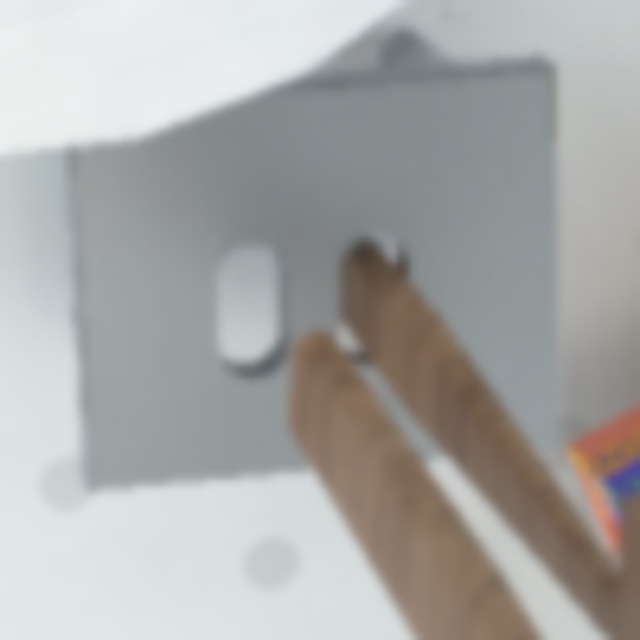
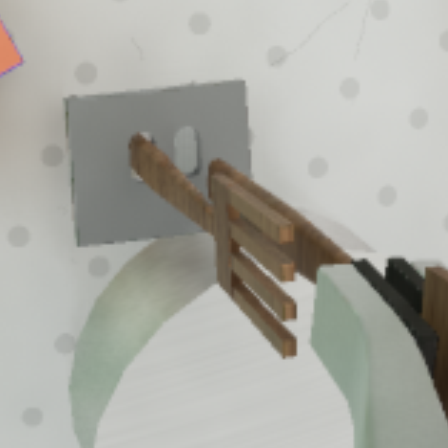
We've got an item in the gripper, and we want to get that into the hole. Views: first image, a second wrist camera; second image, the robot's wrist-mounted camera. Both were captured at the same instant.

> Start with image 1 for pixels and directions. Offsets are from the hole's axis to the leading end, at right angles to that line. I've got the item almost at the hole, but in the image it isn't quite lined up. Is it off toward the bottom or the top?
top
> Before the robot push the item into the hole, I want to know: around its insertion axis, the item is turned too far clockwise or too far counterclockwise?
Too far clockwise
